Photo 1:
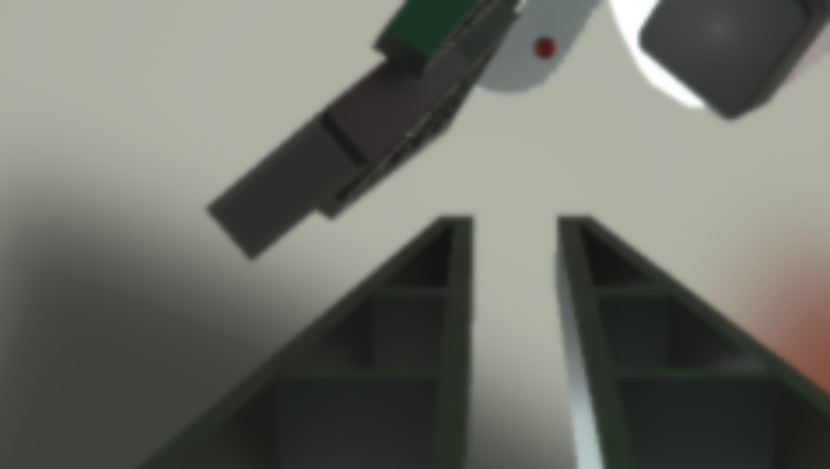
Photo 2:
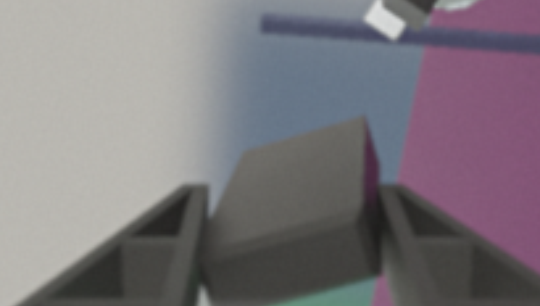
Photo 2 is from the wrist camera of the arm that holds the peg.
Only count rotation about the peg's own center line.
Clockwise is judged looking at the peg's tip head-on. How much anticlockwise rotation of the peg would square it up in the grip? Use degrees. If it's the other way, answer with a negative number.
18

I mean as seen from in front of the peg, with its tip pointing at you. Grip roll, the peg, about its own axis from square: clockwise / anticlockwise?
Clockwise
